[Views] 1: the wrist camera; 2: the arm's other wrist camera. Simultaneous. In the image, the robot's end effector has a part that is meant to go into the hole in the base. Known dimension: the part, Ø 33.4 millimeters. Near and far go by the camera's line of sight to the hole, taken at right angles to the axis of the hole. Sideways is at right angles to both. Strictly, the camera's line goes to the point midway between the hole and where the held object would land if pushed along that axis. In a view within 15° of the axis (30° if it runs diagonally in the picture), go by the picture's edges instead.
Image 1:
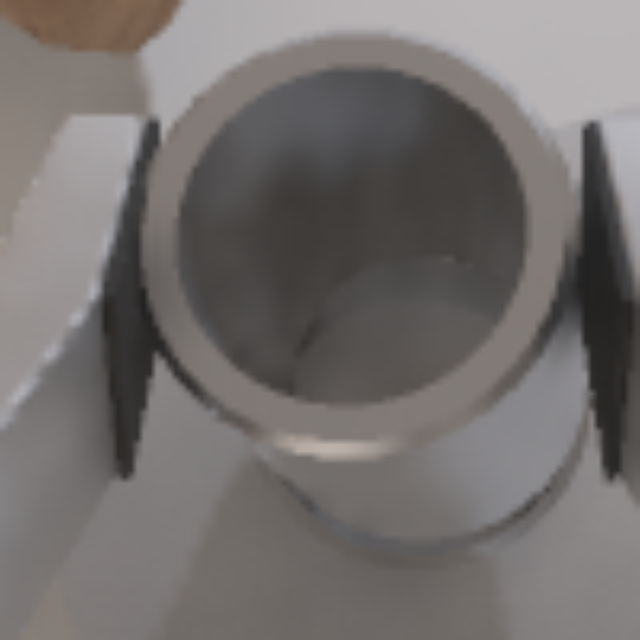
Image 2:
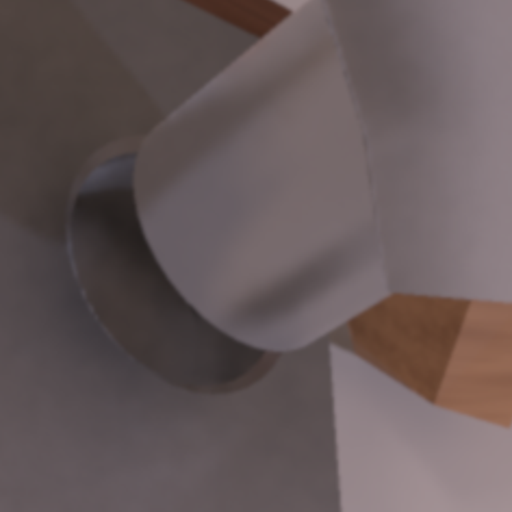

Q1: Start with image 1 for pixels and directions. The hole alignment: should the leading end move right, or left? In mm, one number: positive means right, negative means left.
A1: -0.1
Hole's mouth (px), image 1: [418, 400]
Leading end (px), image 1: [421, 377]
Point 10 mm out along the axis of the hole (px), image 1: [420, 381]
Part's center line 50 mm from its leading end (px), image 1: [353, 238]
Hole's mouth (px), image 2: [187, 264]
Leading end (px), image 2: [241, 233]
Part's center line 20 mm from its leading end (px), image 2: [346, 159]
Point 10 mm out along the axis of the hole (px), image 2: [232, 238]
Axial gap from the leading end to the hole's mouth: 11.9 mm
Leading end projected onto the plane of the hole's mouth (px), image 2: [187, 265]
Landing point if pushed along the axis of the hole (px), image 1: [419, 400]
